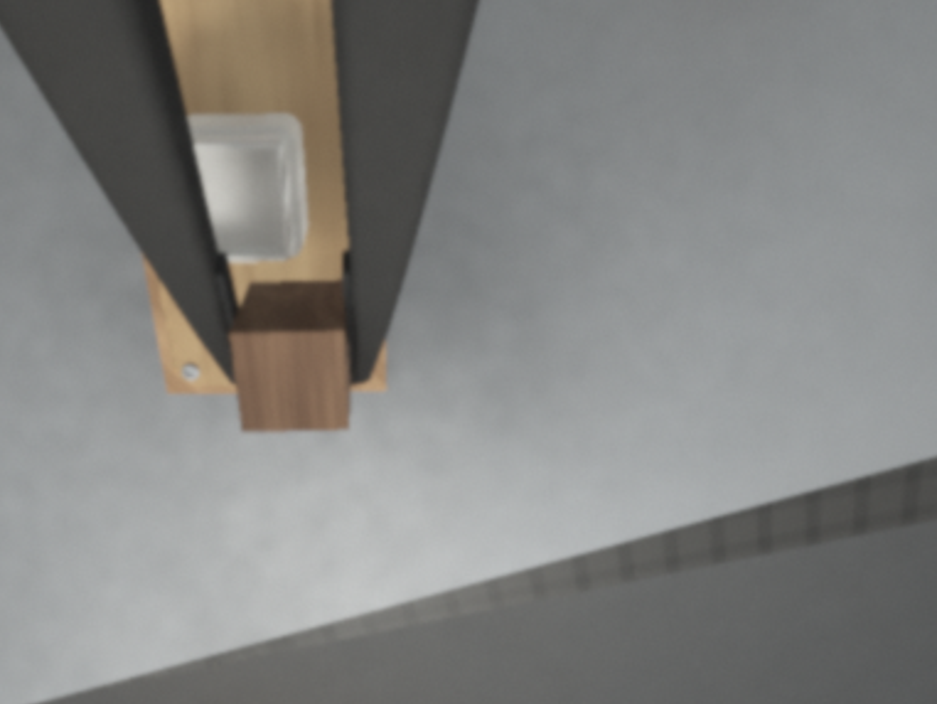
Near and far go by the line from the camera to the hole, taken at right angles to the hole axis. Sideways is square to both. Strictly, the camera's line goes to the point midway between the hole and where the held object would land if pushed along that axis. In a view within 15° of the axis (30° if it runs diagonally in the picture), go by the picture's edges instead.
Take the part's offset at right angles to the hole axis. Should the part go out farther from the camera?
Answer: No
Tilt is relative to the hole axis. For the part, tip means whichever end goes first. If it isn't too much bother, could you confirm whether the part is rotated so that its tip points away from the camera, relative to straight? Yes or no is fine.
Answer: Yes
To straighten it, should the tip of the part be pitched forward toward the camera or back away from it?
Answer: The tip should be pitched forward toward the camera.
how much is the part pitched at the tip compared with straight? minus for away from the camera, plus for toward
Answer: -2°
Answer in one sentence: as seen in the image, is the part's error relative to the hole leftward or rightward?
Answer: Its error is rightward.
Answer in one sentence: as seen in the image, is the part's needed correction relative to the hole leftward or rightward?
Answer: Its needed correction is leftward.
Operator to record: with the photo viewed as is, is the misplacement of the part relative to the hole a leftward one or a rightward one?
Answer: Rightward
